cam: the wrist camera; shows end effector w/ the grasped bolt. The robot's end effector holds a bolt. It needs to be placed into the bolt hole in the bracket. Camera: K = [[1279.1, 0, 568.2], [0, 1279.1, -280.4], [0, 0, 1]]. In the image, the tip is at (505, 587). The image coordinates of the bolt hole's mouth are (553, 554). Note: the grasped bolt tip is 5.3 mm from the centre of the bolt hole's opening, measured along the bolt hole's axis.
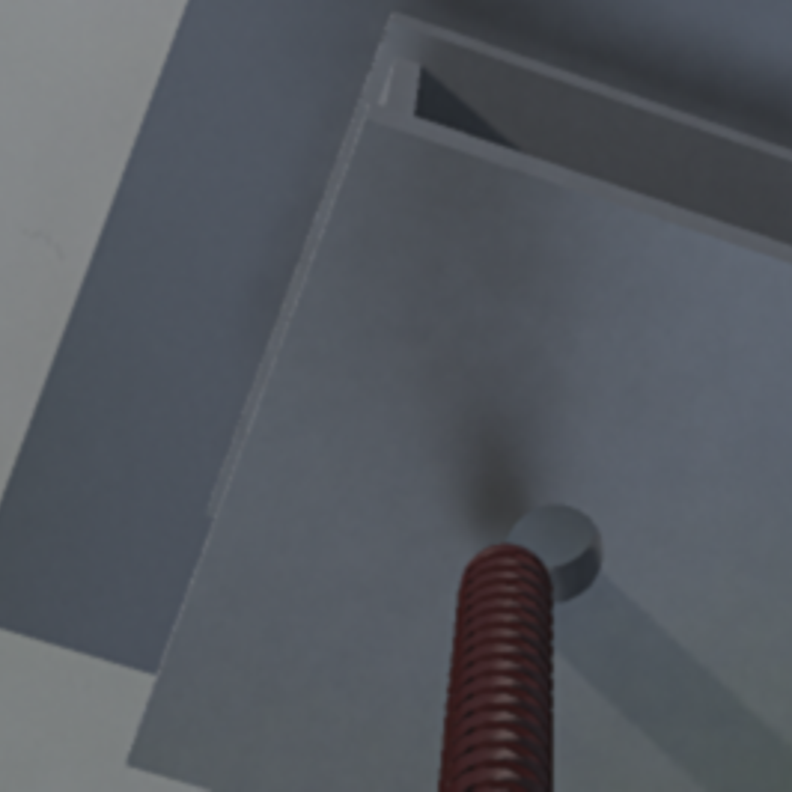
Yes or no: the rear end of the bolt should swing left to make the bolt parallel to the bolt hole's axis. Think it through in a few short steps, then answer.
Tip at (505, 587)
10 mm back along its center line: (501, 678)
If it were straight, that would be at (509, 678)
The difference has a component of 8.4 px left
At about 13.34 px/mm, that's 8.4 / 13.34 = 0.6 mm
Its rear end leans asin(0.6 / 10) = 3° that way, so its tip points right
So: no

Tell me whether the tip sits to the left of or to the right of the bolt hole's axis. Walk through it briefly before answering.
Tip at (505, 587), bolt hole at (553, 554)
Gap along the axis ≈ 5.3 mm
Pushed straight in, it lands at (504, 545)
Its miss has a component of 49.0 px left
Scale that way ≈ 11.47 px/mm
Offset = 49.0 / 11.47 = 4.3 mm
So: left

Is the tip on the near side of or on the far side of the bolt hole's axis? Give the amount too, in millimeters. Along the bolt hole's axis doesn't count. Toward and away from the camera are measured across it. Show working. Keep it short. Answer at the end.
Tip at (505, 587), bolt hole at (553, 554)
Gap along the axis ≈ 5.3 mm
Pushed straight in, it lands at (504, 545)
Its miss has a component of 15.0 px to the near side
Scale that way ≈ 11.27 px/mm
Offset = 15.0 / 11.27 = 1.3 mm
So: near side, 1.3 mm

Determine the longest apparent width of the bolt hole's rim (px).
102 px

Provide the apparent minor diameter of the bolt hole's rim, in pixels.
96 px

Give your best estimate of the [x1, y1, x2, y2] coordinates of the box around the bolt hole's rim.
[503, 504, 603, 603]

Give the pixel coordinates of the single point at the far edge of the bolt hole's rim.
(557, 603)

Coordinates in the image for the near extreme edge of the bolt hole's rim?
(550, 504)

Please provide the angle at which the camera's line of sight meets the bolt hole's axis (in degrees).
34°
